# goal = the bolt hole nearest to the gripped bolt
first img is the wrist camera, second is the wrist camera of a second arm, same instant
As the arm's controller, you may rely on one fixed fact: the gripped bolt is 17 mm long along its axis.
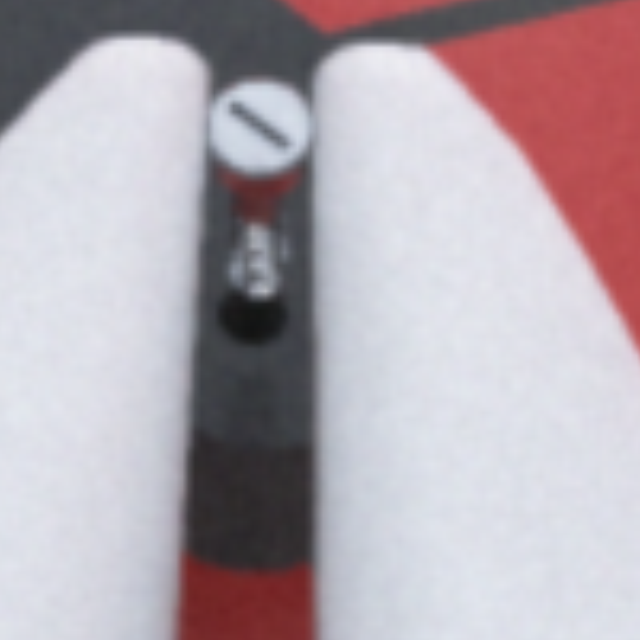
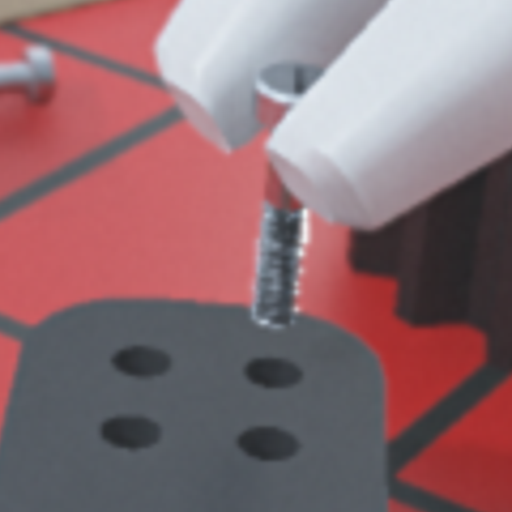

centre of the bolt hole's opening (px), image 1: (252, 314)
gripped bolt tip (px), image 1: (256, 273)
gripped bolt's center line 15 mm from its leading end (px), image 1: (259, 148)
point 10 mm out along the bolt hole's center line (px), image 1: (260, 238)
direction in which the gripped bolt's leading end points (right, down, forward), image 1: [0.00, 0.47, 0.88]
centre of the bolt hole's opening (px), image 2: (272, 372)
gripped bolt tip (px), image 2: (272, 316)
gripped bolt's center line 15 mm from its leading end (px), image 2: (295, 113)
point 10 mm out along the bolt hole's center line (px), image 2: (284, 242)
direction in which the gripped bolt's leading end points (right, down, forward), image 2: [-0.11, 0.82, 0.57]
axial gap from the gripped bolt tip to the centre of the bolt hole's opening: 5 mm
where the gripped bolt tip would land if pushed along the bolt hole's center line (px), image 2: (267, 374)
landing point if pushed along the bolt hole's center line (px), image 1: (253, 307)

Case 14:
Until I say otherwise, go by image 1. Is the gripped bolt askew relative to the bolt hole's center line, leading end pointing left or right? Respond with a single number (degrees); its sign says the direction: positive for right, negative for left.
2

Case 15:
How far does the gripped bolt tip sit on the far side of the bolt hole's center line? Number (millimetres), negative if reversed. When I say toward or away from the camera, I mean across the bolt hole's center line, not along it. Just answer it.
0
